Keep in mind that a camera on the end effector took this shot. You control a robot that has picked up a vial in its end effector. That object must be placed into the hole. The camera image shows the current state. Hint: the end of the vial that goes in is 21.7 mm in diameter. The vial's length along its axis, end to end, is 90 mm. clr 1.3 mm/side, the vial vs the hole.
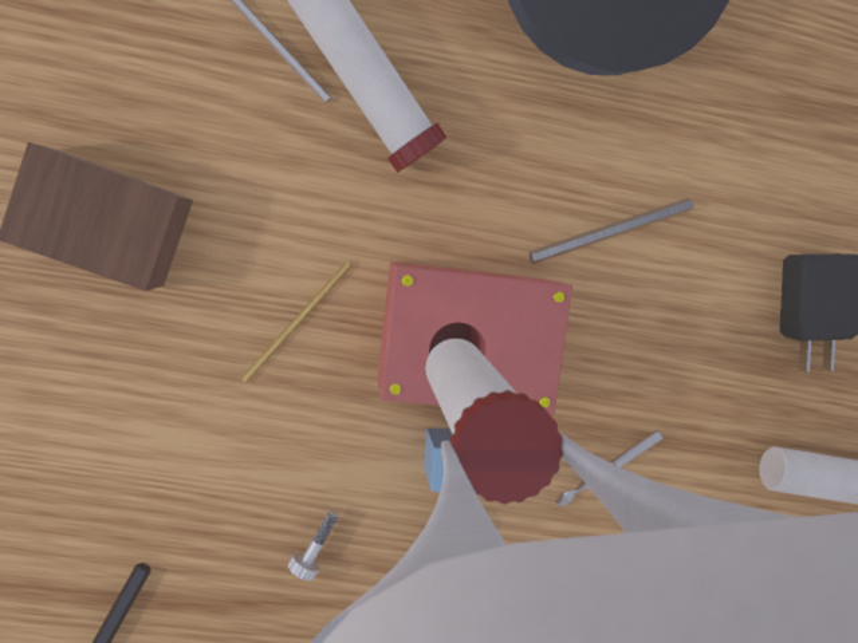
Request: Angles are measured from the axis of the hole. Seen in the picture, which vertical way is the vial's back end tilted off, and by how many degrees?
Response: Down, 2°

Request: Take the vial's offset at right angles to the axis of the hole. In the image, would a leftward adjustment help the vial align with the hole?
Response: No

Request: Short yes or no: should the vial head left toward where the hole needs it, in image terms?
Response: No

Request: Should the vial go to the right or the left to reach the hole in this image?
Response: The right
